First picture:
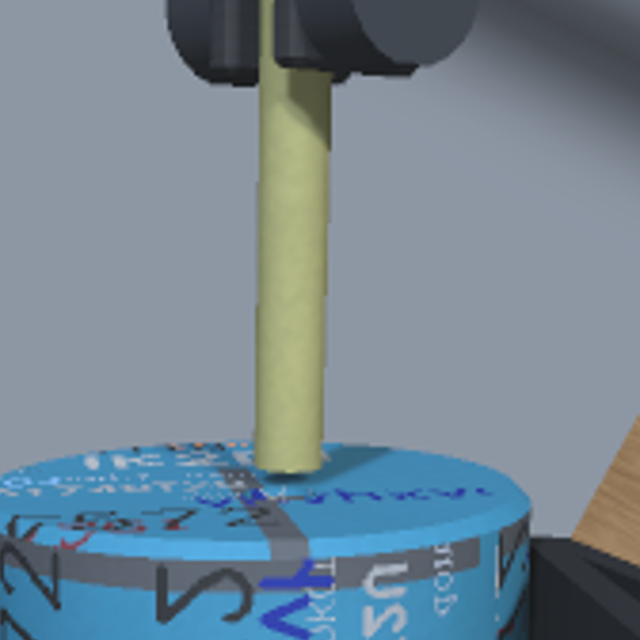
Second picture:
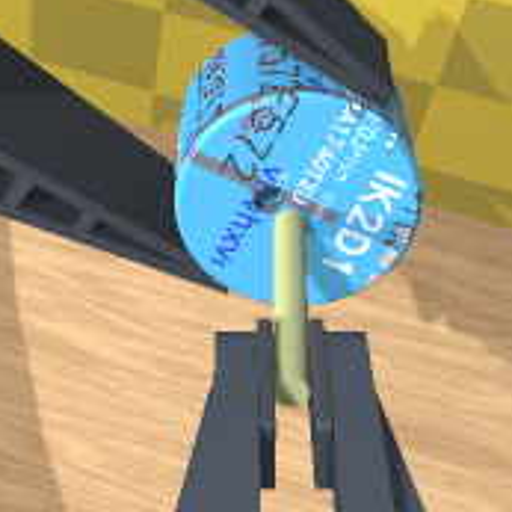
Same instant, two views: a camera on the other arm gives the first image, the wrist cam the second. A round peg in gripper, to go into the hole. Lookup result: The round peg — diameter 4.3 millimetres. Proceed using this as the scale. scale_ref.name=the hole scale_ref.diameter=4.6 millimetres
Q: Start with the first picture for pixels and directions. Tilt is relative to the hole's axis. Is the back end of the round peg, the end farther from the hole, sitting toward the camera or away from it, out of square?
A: Toward the camera

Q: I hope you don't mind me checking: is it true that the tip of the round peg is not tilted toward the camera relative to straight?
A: Yes

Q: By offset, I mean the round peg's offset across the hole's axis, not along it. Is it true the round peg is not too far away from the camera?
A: No

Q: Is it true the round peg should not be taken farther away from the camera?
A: Yes
